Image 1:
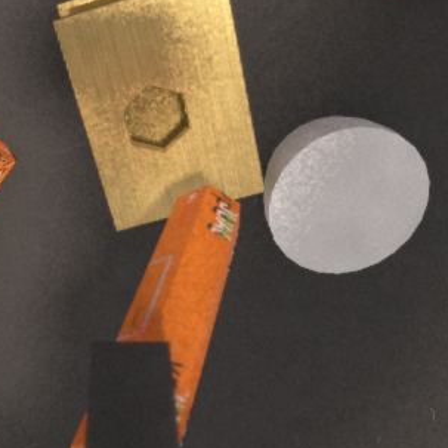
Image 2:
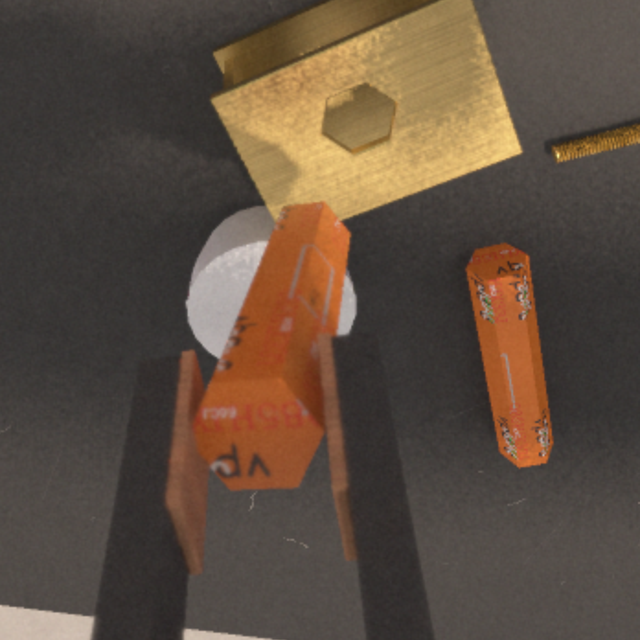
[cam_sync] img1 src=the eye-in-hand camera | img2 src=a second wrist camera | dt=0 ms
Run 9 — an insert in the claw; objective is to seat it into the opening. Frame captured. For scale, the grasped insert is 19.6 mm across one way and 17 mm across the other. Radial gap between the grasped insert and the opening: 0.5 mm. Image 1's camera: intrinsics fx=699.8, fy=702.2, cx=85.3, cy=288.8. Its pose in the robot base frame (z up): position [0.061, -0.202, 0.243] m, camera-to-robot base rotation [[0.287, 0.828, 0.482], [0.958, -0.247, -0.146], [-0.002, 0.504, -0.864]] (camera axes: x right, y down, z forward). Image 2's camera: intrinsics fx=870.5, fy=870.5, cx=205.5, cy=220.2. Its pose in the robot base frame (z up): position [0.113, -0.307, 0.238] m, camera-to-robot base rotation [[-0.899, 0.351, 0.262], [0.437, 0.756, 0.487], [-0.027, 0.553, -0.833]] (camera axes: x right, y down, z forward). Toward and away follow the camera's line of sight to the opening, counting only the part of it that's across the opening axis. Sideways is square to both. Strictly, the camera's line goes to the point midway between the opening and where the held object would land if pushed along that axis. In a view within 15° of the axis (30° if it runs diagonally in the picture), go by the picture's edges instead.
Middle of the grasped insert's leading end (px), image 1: [207, 216]
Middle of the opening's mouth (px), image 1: [157, 119]
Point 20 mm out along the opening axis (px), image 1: [163, 141]
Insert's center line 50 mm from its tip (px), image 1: [168, 331]
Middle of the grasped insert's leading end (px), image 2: [308, 237]
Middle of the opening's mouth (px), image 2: [359, 120]
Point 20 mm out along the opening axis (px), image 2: [369, 158]
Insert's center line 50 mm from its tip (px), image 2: [285, 321]
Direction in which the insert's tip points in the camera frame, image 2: [0.19, -0.29, 0.94]
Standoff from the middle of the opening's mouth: 33.3 mm
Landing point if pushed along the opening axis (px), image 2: [299, 167]
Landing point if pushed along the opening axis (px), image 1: [191, 172]
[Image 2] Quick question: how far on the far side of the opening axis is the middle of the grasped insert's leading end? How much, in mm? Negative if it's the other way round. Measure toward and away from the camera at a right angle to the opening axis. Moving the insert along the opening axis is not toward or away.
10.4
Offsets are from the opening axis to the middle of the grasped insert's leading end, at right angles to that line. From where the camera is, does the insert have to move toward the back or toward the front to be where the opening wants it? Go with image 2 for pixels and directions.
front
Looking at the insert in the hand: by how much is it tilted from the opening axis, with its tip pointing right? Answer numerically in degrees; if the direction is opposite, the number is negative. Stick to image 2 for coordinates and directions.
6
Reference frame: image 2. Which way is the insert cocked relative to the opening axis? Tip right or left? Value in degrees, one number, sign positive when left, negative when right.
-6
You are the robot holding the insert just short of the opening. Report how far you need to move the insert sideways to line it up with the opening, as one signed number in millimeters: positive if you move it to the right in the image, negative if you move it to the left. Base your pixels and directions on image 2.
+17.5 mm
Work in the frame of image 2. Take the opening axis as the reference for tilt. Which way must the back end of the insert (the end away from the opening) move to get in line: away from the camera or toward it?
Away from the camera
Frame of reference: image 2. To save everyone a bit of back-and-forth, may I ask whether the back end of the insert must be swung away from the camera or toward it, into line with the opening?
Away
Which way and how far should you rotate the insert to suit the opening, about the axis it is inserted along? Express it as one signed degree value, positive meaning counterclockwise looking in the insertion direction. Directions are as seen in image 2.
+14°
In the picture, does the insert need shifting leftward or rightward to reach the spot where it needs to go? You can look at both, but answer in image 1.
It needs shifting leftward.
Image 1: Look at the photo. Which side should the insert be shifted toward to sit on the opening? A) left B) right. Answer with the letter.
A
